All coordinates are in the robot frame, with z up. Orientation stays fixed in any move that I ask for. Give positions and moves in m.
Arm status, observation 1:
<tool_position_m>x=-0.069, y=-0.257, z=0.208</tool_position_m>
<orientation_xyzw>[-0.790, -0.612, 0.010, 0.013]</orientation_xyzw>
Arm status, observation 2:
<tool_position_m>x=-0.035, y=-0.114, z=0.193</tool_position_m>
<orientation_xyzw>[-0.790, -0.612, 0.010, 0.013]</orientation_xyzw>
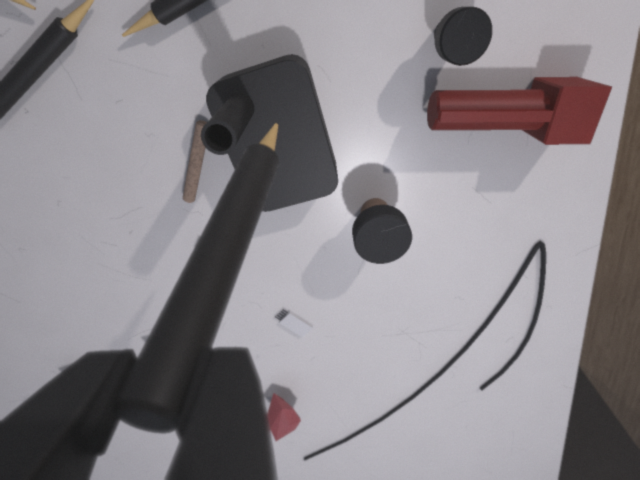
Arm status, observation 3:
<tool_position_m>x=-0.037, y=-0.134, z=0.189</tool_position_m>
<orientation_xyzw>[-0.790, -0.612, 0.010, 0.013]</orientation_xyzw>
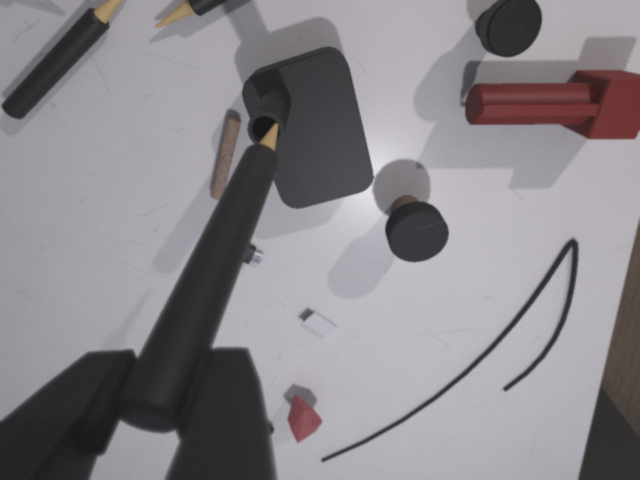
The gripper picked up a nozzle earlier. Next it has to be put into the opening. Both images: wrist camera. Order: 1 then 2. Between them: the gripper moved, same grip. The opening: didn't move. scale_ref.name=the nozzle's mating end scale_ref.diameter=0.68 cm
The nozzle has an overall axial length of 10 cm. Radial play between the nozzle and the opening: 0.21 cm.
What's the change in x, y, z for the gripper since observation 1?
x=0.032, y=0.123, z=-0.019
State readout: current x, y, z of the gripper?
x=-0.037, y=-0.134, z=0.189
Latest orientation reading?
[-0.790, -0.612, 0.010, 0.013]
